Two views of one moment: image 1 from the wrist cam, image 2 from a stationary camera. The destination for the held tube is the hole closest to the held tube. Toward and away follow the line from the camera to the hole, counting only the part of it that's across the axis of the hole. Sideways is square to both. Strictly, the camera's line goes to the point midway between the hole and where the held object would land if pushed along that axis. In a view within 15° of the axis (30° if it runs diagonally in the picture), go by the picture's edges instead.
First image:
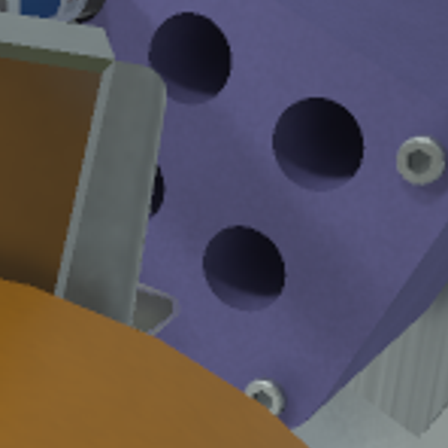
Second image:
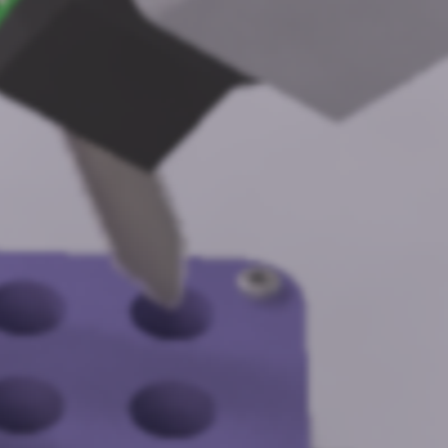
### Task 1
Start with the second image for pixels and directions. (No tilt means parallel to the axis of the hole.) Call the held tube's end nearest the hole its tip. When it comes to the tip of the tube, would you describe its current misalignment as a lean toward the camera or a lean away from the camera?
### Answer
Away

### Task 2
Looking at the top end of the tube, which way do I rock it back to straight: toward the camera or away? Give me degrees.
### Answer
Away from the camera, 4°

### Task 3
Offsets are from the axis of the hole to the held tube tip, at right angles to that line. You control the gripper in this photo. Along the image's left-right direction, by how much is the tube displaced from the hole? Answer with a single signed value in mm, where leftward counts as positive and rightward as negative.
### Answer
+0.9 mm

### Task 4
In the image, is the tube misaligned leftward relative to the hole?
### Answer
Yes

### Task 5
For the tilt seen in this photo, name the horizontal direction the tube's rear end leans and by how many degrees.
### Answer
Left, 20°
